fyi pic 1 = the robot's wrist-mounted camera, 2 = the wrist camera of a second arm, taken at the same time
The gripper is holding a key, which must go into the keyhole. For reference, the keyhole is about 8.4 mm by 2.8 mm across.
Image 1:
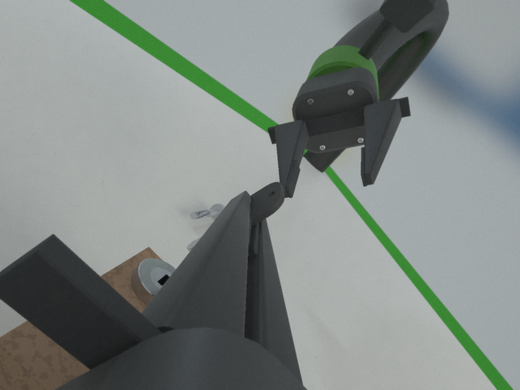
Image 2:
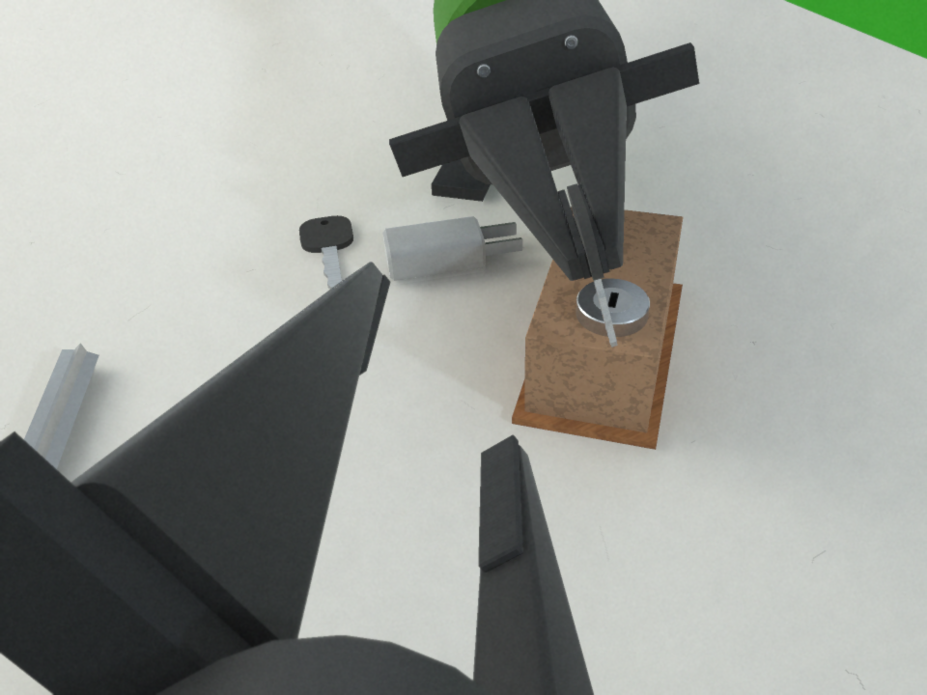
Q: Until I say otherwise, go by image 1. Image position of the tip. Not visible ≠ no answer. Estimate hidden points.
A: (188, 248)

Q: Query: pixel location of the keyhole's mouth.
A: (164, 279)

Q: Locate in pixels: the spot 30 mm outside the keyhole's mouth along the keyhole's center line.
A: (206, 233)

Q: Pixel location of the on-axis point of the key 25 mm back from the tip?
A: (228, 224)

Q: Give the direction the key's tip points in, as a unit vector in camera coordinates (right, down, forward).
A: [-0.81, 0.50, 0.29]

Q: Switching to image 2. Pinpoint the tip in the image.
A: (613, 344)

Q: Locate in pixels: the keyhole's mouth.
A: (613, 300)

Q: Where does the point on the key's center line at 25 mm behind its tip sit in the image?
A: (598, 282)

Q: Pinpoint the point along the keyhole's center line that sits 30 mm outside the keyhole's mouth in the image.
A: (620, 227)

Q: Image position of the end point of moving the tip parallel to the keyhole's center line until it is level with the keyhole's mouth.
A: (612, 352)

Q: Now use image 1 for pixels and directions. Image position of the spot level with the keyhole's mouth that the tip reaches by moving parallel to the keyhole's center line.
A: (183, 253)

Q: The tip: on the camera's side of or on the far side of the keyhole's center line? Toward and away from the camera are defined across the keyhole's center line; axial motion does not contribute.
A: Far side

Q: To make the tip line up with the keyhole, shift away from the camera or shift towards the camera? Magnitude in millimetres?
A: Towards, 26.8 mm

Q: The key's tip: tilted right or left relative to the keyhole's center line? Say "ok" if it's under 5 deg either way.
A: Left

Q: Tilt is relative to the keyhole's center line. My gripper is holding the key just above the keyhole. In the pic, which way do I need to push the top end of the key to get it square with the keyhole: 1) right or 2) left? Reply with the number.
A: 2

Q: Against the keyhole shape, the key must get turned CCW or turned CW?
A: CW

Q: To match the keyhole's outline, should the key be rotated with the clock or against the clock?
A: with

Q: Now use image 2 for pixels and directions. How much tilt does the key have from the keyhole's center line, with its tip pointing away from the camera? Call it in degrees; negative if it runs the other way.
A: -0.3
